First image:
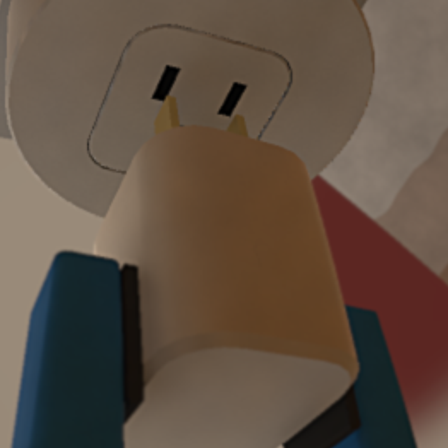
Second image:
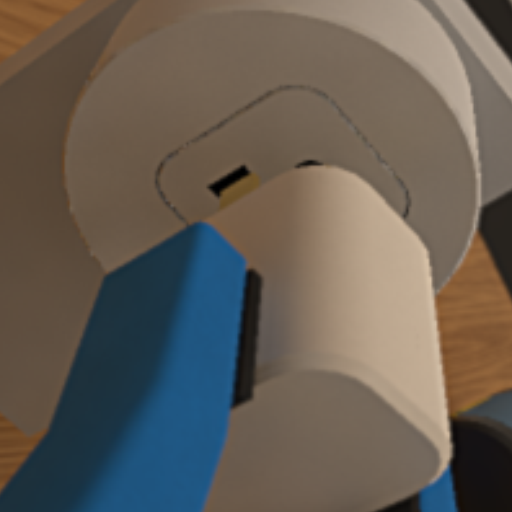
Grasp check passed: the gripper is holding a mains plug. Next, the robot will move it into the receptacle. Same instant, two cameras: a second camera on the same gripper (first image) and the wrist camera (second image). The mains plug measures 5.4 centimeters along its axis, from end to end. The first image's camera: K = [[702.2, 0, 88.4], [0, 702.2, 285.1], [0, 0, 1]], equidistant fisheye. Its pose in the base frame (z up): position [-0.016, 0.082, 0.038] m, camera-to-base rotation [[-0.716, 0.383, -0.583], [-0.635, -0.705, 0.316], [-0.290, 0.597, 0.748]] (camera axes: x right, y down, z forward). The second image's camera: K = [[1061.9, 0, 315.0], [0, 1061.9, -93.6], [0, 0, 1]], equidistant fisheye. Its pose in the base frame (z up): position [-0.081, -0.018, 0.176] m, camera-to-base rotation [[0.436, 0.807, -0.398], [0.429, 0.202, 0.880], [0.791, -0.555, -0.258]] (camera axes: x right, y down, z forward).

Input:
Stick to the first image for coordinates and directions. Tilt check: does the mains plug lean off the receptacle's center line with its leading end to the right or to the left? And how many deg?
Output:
right, 4°
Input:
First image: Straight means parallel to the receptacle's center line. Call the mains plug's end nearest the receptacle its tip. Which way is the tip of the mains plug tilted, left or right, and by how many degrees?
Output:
Right, 4 degrees
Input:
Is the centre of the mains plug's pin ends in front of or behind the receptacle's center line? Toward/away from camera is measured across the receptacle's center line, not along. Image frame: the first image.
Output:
behind
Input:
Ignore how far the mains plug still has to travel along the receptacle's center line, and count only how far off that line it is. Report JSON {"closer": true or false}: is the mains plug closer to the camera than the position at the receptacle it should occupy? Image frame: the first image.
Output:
{"closer": false}
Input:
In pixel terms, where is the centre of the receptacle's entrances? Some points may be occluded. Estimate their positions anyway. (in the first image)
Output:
(188, 113)
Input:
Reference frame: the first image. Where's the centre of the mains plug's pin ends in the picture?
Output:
(187, 138)
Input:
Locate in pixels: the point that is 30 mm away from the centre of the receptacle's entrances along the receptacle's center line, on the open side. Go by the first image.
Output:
(222, 241)
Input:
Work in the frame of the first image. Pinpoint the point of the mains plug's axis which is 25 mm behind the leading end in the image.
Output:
(202, 247)
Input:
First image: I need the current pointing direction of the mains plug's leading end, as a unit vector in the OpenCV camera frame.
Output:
[0.00, -0.80, 0.60]
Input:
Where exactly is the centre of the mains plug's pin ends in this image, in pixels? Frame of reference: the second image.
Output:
(293, 194)
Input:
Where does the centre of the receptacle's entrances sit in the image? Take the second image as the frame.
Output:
(281, 194)
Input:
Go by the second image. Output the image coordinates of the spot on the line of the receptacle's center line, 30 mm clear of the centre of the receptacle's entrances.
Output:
(258, 320)
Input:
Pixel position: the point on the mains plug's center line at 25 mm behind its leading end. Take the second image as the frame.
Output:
(288, 304)
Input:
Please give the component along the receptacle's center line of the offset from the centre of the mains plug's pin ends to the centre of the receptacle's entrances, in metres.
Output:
0.0032 m
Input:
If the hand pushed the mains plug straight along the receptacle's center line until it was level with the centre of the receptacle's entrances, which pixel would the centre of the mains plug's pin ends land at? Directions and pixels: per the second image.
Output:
(295, 183)
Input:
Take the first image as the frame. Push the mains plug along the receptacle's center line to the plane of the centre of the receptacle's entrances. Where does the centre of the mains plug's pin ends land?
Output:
(184, 127)
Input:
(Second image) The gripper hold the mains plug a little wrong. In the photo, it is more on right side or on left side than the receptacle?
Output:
Right side
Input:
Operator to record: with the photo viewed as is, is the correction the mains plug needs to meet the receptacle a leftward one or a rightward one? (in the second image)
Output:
Leftward
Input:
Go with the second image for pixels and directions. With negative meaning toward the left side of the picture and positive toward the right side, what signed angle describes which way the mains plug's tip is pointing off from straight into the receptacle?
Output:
-4°
